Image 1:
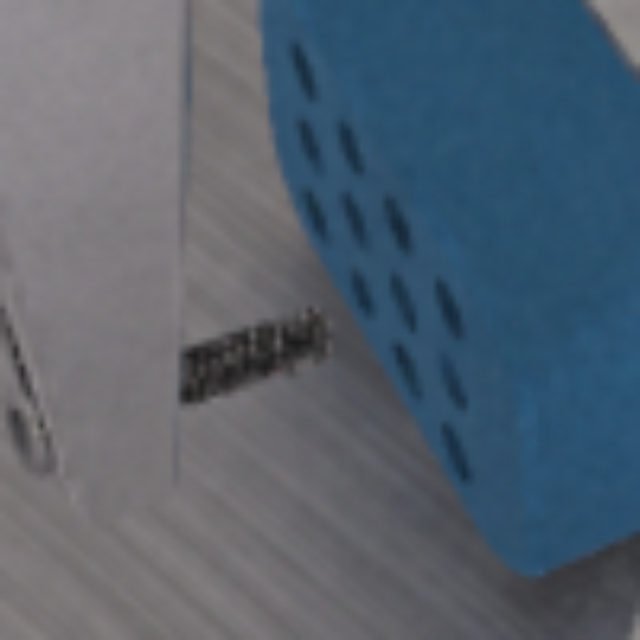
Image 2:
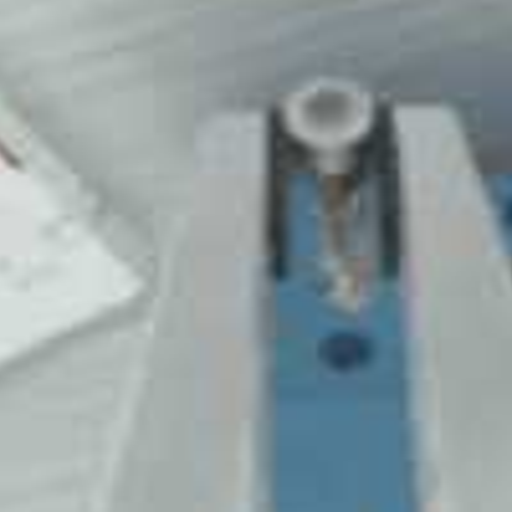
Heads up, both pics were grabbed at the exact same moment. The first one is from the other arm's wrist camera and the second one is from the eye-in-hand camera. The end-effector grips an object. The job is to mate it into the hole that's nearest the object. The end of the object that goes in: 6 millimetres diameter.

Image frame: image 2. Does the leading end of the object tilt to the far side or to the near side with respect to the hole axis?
far side

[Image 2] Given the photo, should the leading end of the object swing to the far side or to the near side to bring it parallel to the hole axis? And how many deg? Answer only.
near side, 10 degrees

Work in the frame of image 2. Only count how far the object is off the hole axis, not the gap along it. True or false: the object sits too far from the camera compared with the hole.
False
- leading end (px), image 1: (322,334)
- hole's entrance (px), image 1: (449,310)
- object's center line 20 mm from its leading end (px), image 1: (136,394)
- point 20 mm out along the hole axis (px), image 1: (268,382)
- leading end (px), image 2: (350,290)
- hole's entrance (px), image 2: (346,350)
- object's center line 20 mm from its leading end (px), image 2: (337,182)
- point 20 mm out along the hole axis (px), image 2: (342,232)
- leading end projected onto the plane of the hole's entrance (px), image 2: (352,369)
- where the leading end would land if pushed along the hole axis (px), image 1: (445,285)

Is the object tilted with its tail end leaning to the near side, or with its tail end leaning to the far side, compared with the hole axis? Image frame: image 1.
near side

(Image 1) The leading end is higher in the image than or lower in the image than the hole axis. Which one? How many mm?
higher, 2.5 mm

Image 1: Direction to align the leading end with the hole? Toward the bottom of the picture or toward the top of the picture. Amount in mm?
down, 2.5 mm
